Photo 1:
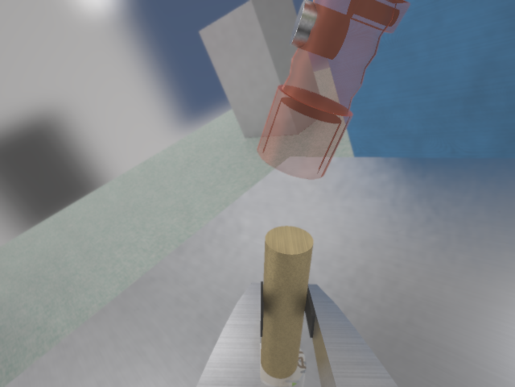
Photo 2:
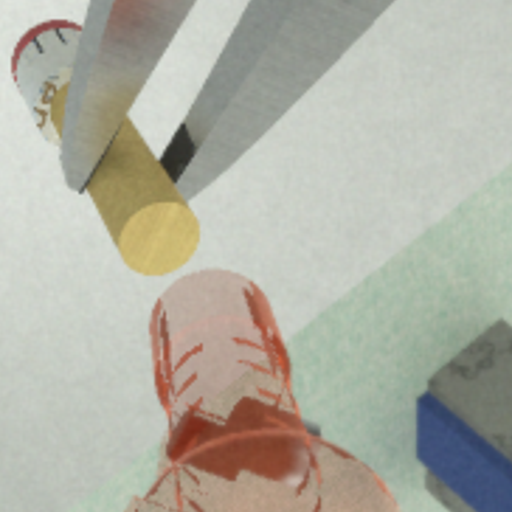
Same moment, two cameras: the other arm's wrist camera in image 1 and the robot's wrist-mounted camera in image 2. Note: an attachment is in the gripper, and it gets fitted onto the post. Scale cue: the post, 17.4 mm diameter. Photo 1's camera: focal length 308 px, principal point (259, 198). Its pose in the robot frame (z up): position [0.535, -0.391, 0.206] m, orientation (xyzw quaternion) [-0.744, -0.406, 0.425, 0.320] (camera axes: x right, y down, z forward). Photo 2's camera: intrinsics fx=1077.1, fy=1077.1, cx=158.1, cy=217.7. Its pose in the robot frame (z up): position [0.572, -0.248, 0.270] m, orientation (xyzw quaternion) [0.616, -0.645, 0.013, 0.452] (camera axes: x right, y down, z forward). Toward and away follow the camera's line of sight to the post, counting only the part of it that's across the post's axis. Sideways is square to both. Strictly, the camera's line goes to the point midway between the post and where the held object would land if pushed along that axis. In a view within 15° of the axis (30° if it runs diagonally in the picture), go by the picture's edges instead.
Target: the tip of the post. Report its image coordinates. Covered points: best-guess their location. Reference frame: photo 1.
(289, 239)
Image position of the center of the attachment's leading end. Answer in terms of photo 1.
(290, 160)
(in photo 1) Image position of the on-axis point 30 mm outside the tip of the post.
(295, 161)
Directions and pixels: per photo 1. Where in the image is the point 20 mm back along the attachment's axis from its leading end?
(315, 98)
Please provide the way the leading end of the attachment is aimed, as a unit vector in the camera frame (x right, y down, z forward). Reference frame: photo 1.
[-0.30, 0.81, 0.50]
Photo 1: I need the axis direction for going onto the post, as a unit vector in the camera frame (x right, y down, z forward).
[-0.02, 0.88, 0.48]
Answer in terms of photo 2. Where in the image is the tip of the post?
(160, 239)
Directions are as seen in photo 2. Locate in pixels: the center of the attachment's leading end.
(211, 325)
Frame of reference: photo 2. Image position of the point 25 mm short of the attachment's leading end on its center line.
(226, 393)
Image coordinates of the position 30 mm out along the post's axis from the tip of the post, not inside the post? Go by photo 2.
(207, 320)
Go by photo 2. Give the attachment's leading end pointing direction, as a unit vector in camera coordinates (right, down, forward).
[-0.05, -0.34, 0.94]
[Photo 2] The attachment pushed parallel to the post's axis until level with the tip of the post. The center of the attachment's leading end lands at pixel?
(164, 245)
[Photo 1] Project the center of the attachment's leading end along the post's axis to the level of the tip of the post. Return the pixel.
(285, 237)
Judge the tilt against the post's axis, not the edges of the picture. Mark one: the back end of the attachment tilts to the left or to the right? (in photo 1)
right
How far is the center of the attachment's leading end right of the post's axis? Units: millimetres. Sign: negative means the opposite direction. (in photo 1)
-1
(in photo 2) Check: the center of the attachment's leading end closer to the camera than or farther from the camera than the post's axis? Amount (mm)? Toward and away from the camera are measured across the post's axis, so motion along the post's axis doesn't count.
2 mm farther
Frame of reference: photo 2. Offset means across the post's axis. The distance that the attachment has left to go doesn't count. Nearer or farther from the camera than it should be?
farther
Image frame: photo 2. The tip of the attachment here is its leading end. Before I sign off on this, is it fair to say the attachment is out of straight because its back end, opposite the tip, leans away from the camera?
No
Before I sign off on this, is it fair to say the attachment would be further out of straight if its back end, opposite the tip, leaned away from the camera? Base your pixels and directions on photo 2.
No
